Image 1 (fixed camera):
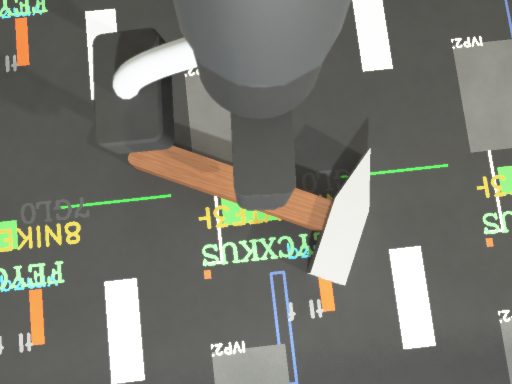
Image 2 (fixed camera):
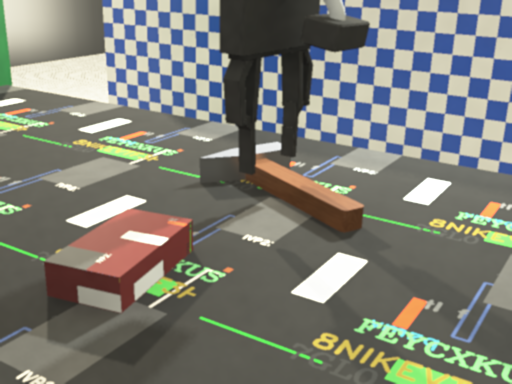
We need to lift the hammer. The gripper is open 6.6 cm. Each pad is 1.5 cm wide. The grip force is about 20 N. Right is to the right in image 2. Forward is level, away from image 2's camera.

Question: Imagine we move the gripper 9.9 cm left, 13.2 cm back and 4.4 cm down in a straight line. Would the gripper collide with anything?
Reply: Yes.
